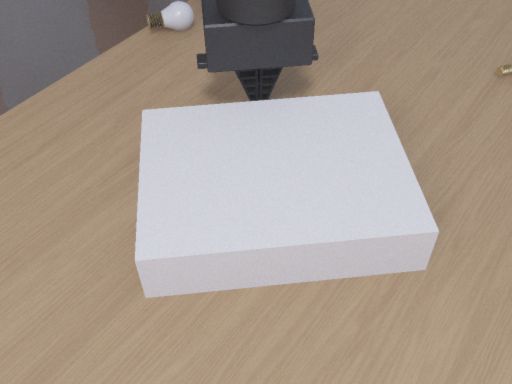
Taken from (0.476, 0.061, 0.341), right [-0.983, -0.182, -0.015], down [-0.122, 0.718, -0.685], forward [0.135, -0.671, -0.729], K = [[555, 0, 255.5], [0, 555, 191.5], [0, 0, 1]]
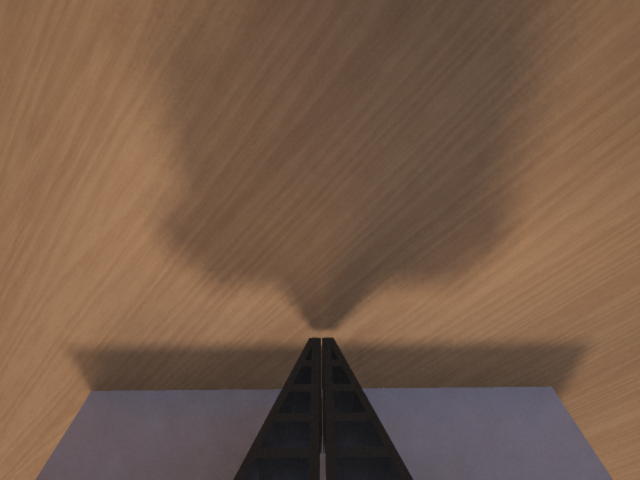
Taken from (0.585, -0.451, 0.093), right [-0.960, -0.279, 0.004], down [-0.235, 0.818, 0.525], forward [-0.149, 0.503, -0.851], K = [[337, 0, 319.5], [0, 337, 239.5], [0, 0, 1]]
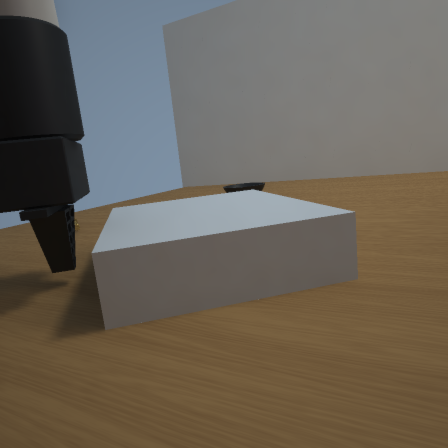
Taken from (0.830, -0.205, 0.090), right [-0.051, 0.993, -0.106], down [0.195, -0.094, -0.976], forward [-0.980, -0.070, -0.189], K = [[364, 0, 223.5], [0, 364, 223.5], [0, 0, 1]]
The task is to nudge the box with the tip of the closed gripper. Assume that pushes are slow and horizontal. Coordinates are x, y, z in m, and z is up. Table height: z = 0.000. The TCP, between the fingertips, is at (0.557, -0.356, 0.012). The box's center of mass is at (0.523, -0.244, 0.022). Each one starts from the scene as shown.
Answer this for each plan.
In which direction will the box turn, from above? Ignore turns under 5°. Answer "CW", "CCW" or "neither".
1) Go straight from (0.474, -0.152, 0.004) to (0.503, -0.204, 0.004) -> neither
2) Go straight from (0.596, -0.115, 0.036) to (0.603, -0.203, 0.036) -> CW
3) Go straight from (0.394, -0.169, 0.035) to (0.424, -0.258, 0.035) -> CCW
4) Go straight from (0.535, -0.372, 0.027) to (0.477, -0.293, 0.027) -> CW
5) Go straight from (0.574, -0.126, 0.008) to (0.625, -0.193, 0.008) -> CW
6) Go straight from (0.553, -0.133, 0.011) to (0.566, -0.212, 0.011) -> CW
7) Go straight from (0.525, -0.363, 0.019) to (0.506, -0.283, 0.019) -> CW
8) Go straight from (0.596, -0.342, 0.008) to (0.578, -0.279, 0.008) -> CCW
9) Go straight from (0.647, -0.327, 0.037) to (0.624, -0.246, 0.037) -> CCW
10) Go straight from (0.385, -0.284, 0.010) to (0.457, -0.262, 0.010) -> neither
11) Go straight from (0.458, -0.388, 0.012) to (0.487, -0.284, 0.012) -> CW
